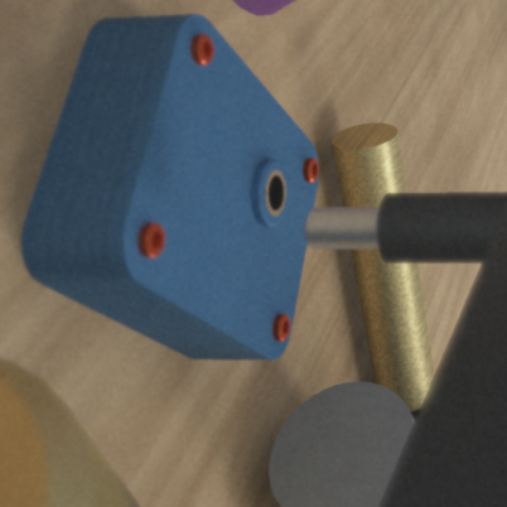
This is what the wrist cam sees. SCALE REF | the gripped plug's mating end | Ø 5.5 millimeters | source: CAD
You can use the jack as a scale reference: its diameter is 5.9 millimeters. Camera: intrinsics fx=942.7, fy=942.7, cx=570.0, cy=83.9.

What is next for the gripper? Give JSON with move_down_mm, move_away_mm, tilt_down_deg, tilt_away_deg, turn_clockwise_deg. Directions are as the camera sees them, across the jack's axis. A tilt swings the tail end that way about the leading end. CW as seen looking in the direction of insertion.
{"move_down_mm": -5.3, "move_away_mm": 28.1, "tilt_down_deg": 0, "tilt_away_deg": -1, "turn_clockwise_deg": 0}
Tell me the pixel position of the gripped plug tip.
(308, 228)
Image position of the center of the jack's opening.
(275, 192)
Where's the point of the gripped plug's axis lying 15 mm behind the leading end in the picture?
(417, 227)
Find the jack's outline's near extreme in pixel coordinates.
(267, 192)
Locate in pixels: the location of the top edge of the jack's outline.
(276, 175)
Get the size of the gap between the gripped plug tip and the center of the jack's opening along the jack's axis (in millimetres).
18
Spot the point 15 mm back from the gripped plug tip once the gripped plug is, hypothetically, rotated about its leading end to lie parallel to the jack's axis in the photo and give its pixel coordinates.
(417, 227)
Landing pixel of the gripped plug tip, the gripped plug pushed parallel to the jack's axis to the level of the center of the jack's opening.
(183, 230)
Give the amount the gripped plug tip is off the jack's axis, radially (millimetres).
29
